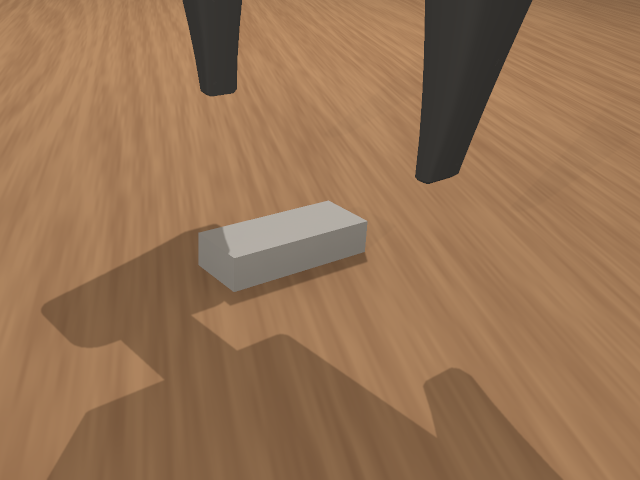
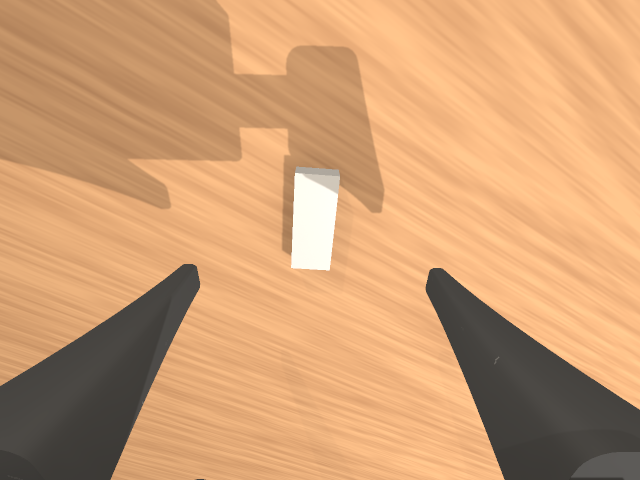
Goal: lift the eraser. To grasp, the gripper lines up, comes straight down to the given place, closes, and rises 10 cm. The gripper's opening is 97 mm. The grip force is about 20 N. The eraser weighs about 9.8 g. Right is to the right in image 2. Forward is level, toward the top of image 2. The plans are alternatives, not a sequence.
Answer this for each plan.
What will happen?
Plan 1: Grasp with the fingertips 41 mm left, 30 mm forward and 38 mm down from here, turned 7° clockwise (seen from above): A finger hits the eraser on the way in.
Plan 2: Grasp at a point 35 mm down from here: It's held firmly, and lifts cleanly.
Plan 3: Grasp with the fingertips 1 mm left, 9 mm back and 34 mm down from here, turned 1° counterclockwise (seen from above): It's held firmly, and lifts cleanly.
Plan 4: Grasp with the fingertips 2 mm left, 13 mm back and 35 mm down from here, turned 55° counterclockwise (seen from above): It slips out as the fingers close.
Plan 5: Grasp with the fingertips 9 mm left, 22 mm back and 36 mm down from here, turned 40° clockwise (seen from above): A finger catches its edge, and pushes it aside.
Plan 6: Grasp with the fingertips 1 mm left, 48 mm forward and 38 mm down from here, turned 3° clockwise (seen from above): The fingers miss it, and close on air.
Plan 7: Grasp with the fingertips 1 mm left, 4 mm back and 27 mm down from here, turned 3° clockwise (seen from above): The fingers miss it, and close on air.
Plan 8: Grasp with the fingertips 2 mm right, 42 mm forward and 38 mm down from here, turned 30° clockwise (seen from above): A finger catches its edge, and pushes it aside.
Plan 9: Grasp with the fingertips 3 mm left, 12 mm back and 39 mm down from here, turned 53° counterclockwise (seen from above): A finger catches its edge, and pushes it aside.
